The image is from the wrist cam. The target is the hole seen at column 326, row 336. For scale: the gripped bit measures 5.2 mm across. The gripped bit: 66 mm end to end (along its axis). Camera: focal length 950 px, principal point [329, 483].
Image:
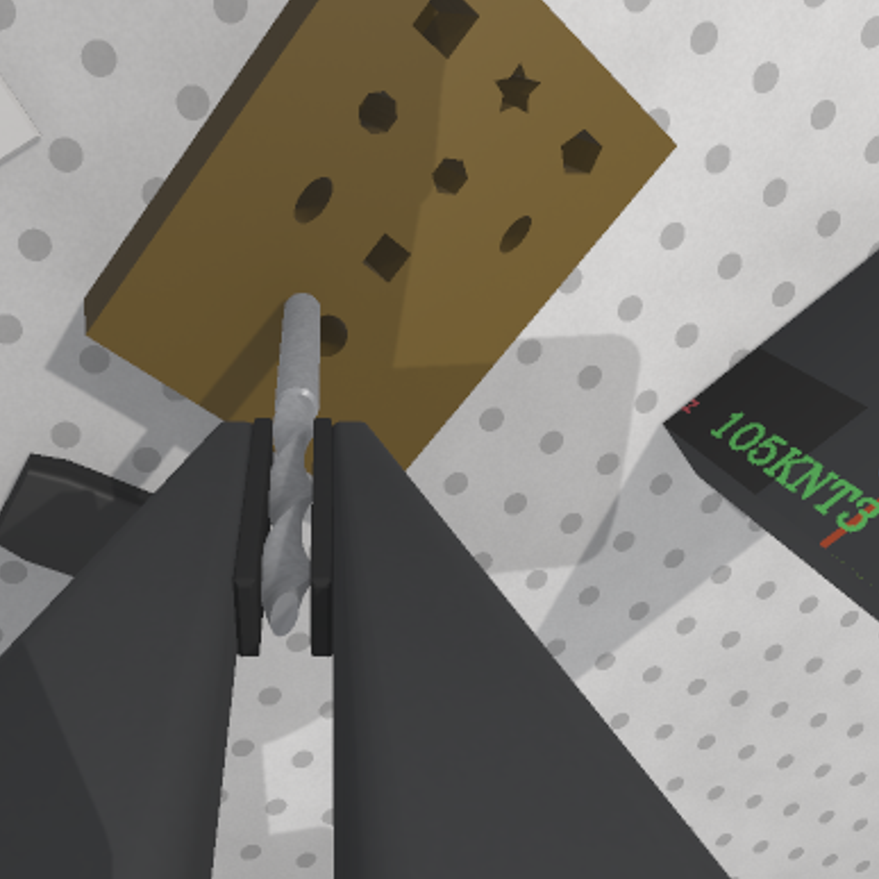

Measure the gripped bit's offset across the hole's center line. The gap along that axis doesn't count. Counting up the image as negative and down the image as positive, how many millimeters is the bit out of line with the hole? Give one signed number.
-5 mm

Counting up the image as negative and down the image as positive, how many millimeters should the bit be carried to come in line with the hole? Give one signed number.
+5 mm

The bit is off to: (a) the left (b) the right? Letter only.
a

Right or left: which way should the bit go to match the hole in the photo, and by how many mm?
Right, 4 mm

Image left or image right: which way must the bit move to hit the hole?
Image right

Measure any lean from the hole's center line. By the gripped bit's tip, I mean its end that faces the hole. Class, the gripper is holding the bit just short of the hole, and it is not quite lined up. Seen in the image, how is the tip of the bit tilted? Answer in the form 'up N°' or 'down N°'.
up 5°

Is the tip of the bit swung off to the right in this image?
Yes.

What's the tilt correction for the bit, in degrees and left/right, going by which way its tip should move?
13° left
